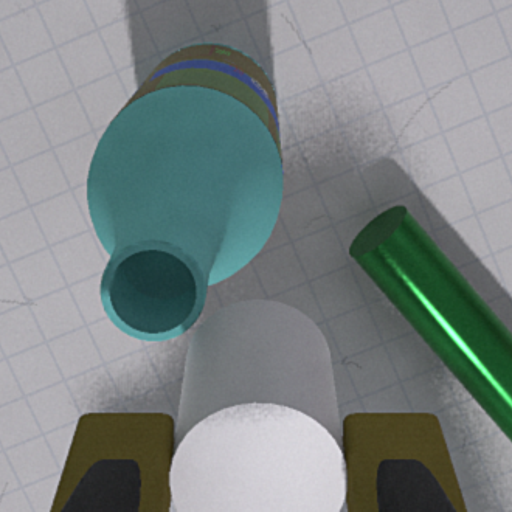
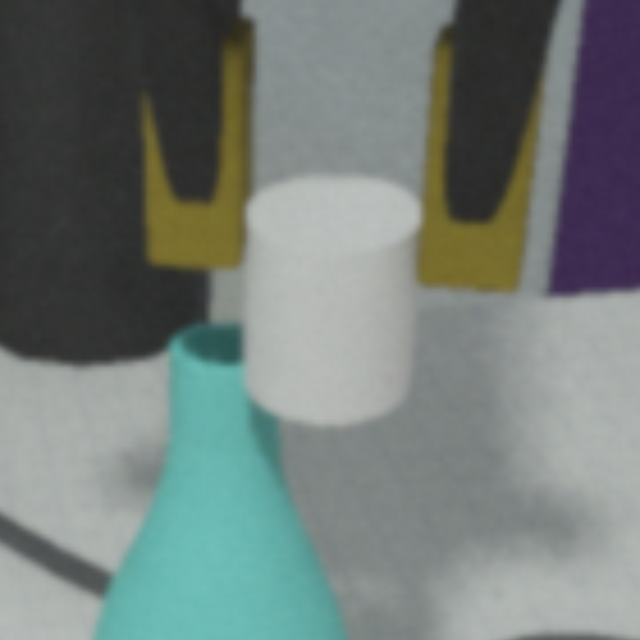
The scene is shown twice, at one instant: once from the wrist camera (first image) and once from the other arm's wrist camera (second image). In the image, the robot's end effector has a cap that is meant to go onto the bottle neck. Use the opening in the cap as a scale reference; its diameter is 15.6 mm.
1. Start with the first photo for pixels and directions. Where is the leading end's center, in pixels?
(258,364)
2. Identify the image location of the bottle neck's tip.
(152,291)
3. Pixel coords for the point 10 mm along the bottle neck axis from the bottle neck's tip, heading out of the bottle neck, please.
(142,325)
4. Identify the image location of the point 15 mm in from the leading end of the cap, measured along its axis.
(258,439)
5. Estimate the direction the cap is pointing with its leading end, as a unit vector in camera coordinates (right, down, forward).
[0.00, -0.23, 0.97]
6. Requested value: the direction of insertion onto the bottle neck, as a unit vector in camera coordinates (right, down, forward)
[0.00, -0.13, 0.99]
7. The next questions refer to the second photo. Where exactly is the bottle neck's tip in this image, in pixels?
(226,344)
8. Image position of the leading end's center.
(326,381)
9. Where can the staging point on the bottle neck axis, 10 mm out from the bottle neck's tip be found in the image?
(227,269)
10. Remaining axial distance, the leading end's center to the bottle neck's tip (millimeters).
1 mm
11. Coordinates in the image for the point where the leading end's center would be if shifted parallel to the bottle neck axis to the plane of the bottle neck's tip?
(325,389)
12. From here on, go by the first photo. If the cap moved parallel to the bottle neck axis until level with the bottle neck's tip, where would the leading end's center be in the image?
(258,360)
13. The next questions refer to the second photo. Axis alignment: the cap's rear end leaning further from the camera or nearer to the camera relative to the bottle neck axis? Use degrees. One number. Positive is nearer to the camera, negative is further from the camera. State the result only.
+6
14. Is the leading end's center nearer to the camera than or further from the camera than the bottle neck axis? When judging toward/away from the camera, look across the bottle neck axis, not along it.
Nearer
